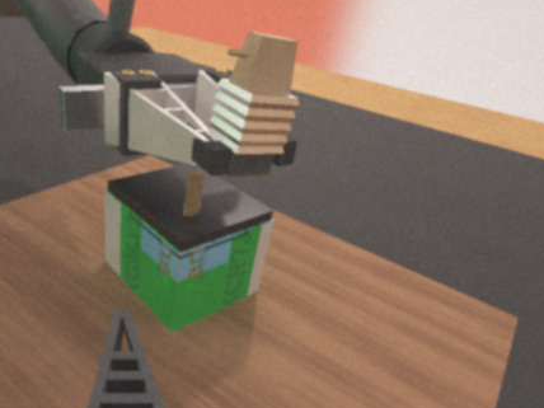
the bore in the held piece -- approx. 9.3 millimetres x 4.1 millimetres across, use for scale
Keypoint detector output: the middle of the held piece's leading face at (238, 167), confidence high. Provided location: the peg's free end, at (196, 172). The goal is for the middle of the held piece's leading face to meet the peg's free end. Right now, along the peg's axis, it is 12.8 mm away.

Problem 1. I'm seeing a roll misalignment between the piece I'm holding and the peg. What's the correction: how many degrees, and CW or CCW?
9° CCW
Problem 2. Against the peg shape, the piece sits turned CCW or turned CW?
CW
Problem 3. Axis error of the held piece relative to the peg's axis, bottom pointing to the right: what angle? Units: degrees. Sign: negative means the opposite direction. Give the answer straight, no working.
-6
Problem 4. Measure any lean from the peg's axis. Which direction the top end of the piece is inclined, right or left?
It is inclined to the right.
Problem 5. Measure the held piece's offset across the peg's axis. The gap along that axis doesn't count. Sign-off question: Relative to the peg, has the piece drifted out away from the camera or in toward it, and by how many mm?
In toward the camera, 18 mm
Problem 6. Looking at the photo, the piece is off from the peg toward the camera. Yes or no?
Yes
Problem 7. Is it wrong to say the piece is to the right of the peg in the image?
No
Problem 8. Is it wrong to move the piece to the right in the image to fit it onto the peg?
Yes
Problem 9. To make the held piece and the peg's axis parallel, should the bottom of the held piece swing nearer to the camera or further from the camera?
Further
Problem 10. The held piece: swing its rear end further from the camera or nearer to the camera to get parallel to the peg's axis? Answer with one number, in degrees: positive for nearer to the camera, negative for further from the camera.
3
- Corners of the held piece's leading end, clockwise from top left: (206, 160), (247, 159), (269, 175), (227, 177)
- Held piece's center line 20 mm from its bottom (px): (251, 118)
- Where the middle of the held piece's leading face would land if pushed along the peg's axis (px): (233, 196)
